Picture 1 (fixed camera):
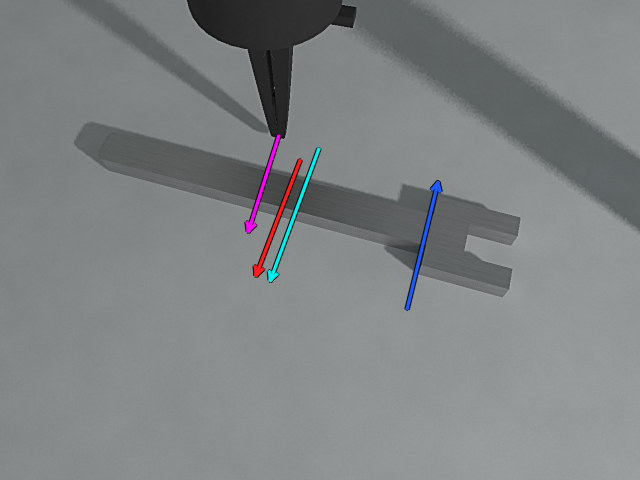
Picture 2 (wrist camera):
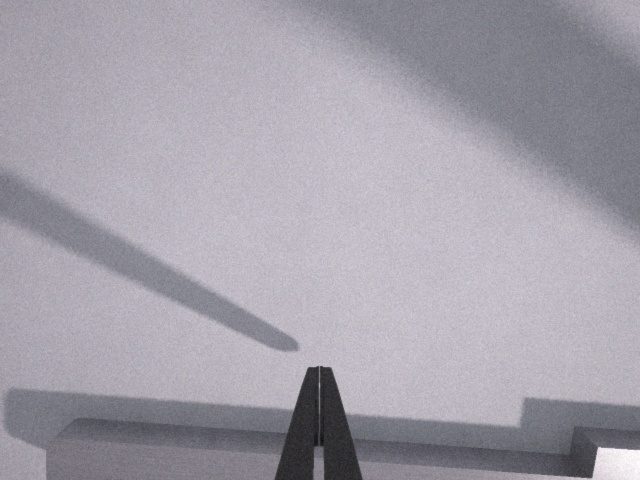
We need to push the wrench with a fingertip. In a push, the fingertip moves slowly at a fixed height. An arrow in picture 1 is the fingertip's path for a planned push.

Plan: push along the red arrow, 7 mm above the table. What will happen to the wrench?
It slides, and turns counterclockwise by about 30° (seen from above).

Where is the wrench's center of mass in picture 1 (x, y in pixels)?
(318, 205)
